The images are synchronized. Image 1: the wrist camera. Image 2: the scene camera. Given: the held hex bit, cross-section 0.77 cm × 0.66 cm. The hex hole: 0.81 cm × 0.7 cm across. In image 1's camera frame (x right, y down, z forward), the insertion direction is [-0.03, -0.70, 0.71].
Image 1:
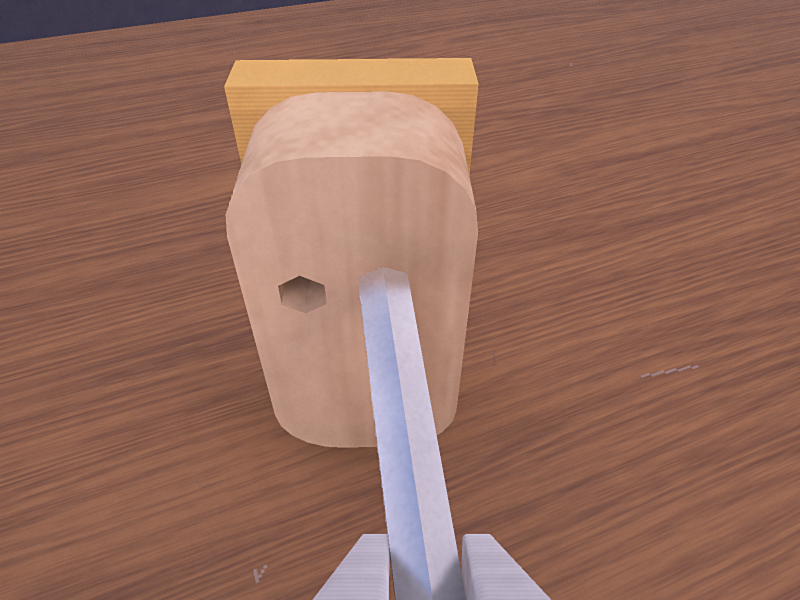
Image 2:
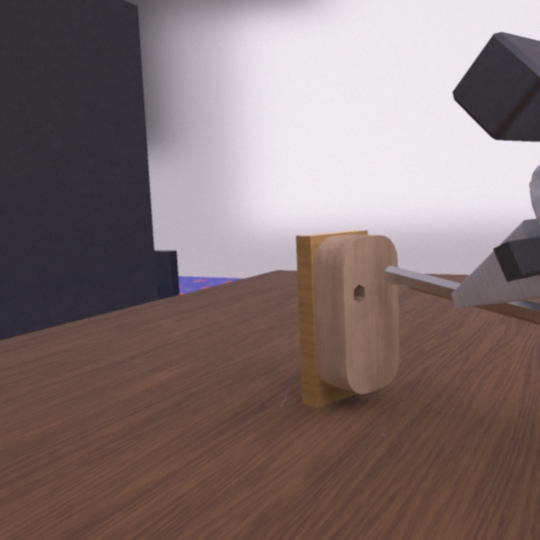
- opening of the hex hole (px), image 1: (302, 295)
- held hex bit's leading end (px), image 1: (382, 281)
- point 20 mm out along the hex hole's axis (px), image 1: (288, 404)
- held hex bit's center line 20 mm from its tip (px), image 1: (402, 416)
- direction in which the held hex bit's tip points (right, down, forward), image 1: [-0.13, -0.81, 0.57]
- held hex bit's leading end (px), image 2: (387, 273)
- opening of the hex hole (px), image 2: (359, 293)
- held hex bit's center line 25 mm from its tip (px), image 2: (440, 287)
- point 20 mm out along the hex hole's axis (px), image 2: (397, 298)
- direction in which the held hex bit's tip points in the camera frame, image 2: [-0.71, -0.22, 0.67]
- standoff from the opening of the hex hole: 5.2 mm
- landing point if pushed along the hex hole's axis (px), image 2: (378, 273)
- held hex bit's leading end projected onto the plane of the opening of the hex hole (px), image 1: (382, 257)
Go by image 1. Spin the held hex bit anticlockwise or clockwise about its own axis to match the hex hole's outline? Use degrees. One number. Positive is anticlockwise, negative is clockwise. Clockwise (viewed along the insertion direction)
0
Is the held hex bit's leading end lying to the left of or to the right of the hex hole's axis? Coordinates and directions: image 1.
right
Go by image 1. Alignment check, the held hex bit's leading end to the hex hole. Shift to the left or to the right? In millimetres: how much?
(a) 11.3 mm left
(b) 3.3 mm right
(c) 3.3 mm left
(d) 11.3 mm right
a
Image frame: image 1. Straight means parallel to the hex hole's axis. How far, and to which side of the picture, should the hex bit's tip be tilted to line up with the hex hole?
7° to the right
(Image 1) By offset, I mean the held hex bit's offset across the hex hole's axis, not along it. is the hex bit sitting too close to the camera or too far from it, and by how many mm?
too close to the camera, 8.8 mm
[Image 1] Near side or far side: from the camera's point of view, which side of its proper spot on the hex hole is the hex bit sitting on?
Near side
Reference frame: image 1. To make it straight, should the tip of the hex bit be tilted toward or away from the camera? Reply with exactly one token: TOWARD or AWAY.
AWAY
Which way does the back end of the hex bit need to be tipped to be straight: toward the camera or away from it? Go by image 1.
The back end needs to be tipped toward the camera.
